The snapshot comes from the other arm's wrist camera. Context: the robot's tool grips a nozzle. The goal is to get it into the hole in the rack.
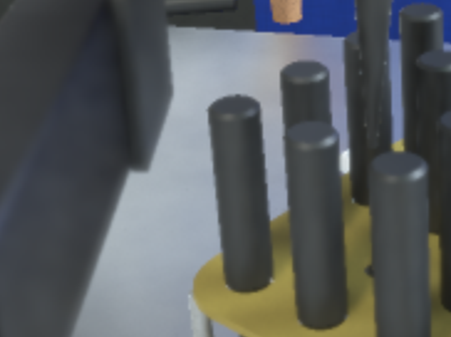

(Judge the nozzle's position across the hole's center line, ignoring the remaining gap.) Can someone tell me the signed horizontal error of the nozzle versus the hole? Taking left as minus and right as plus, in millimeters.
-2.2 mm
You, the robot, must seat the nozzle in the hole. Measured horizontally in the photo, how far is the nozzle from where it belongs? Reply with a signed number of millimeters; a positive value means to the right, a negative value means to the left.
-2.2 mm
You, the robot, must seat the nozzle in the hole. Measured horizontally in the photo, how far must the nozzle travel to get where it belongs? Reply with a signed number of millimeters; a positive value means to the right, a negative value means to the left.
+2.2 mm
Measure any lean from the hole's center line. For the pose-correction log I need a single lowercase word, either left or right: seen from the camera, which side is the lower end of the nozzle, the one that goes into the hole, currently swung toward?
left
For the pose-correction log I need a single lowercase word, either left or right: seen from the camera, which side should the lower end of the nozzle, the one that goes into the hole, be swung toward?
right
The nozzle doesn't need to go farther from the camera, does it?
Yes, it does.
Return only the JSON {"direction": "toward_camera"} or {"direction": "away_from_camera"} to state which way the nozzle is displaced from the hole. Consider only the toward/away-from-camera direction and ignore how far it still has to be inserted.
{"direction": "toward_camera"}
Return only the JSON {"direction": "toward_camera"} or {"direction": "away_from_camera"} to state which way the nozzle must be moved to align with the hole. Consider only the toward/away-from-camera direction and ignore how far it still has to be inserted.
{"direction": "away_from_camera"}
